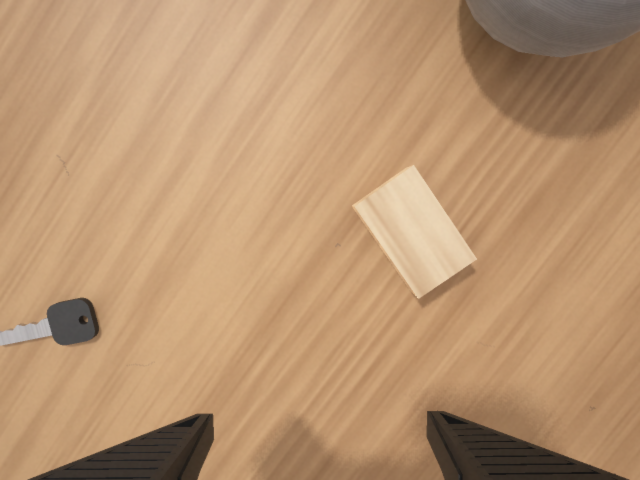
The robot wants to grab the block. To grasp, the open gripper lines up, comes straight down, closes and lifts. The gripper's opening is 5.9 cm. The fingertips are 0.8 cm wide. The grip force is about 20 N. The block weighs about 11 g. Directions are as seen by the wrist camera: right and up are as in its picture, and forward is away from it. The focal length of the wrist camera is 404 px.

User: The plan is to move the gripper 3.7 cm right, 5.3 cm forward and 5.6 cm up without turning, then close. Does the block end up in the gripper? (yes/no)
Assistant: yes

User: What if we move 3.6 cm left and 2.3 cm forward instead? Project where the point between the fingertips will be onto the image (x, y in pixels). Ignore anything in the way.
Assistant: (212, 393)

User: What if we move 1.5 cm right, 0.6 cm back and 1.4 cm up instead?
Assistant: (377, 383)

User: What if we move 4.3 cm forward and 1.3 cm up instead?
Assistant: (320, 340)

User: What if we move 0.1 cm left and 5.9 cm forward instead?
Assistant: (318, 361)

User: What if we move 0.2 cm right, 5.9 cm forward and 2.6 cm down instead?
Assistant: (323, 422)

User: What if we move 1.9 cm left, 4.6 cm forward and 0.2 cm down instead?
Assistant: (270, 376)

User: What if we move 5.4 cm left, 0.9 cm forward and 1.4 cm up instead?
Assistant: (138, 364)
